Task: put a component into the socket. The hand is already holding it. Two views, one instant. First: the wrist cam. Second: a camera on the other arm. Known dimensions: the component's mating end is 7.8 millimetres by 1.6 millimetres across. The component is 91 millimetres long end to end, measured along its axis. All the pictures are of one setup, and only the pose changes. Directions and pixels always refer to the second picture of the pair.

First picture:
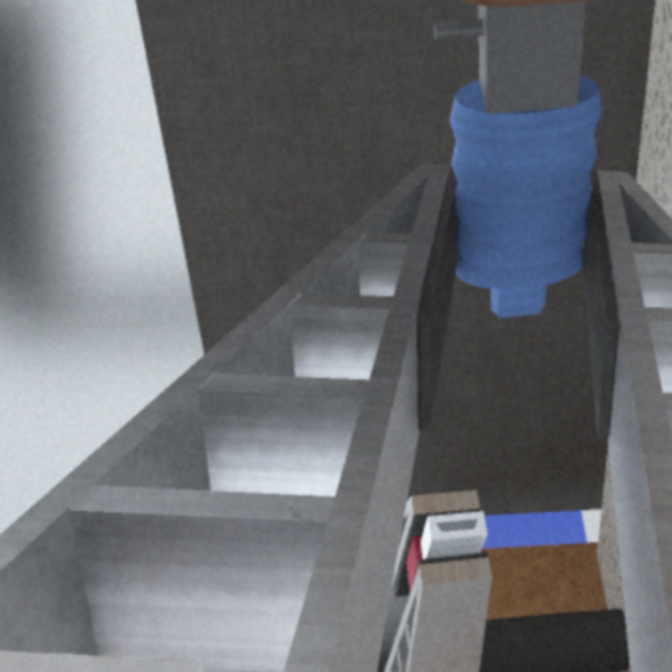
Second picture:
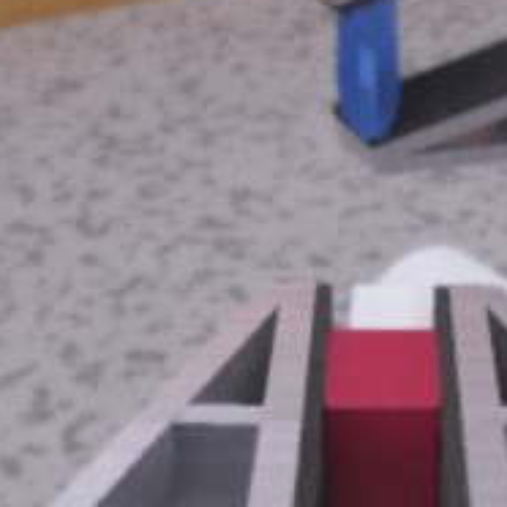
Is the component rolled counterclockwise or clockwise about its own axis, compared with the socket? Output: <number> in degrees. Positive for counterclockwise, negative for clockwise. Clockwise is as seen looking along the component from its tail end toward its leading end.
-3
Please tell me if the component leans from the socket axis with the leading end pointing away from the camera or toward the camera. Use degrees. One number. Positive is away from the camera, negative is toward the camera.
9
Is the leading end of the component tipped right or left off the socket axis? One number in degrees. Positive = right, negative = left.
1
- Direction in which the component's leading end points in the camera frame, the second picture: [0.01, 0.55, -0.84]

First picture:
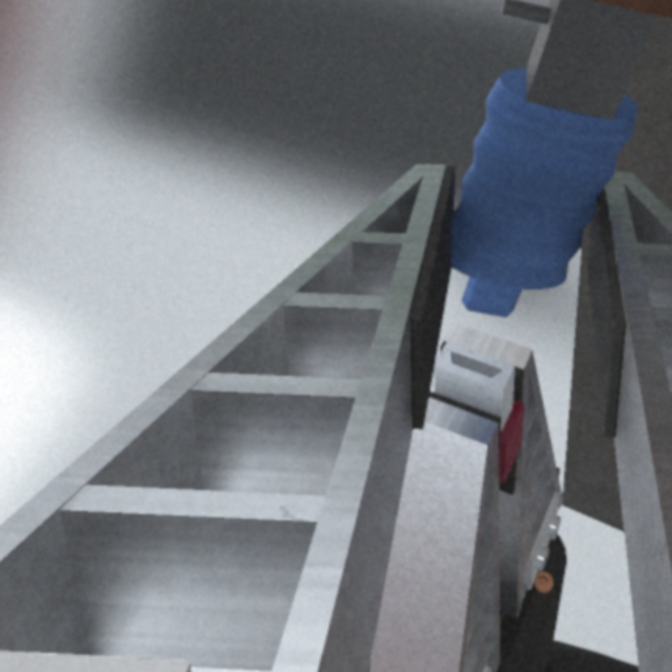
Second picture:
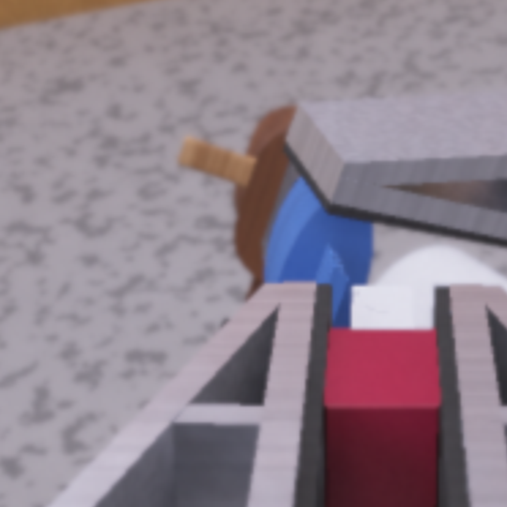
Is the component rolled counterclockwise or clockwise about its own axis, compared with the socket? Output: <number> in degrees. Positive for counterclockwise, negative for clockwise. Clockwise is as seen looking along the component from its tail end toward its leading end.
20
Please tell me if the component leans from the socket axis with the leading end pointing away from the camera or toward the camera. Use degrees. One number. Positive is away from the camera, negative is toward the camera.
-12
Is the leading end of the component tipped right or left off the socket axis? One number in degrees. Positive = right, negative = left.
5
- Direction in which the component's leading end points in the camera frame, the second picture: [0.09, 0.22, -0.97]

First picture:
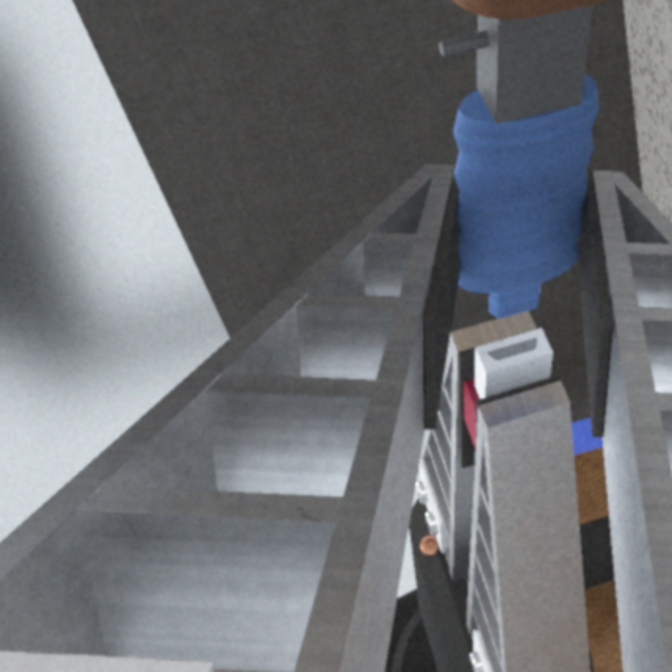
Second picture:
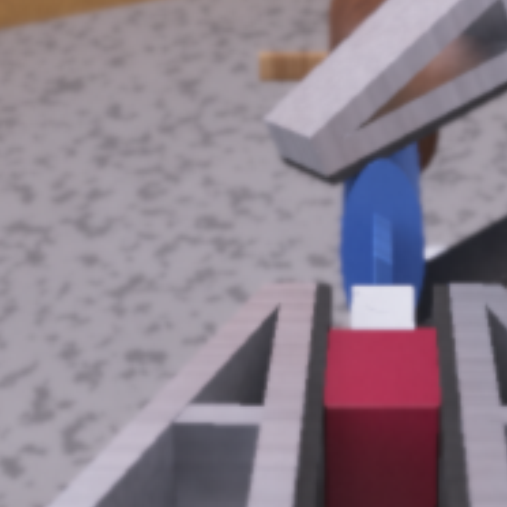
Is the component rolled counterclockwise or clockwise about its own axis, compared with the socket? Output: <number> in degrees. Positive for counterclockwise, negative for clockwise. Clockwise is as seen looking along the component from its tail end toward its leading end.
0
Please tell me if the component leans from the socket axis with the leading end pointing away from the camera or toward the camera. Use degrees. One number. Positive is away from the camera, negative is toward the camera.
0
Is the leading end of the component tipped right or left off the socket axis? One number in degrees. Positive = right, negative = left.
0
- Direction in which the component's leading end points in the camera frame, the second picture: [0.00, 0.40, -0.92]

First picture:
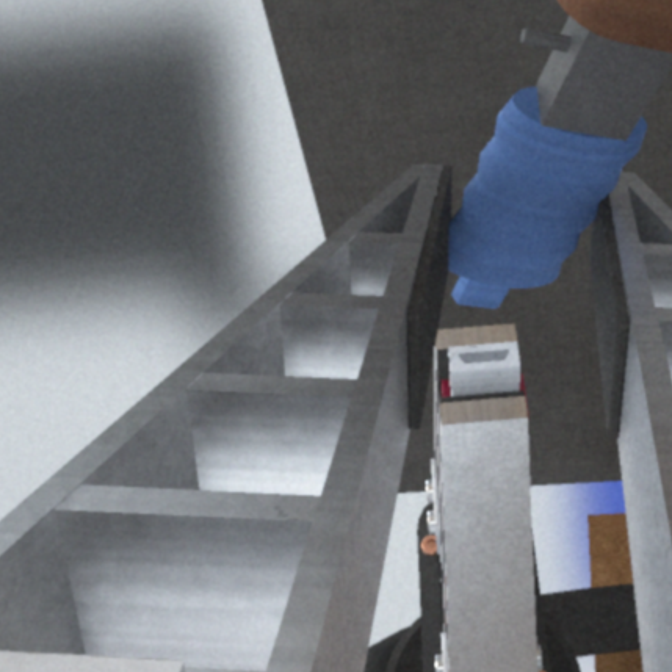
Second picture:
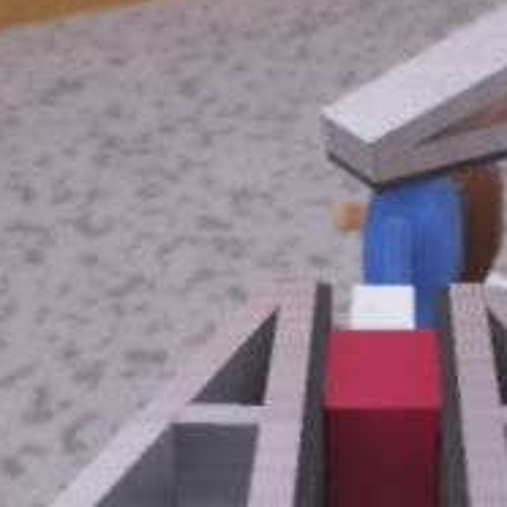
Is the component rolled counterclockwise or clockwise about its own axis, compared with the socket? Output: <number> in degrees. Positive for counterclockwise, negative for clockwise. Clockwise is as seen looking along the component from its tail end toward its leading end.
-2
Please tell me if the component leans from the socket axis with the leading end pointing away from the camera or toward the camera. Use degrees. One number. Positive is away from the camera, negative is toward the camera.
-17
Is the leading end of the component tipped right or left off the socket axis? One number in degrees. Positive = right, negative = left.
-6
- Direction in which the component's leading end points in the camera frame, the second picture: [-0.10, 0.13, -0.99]
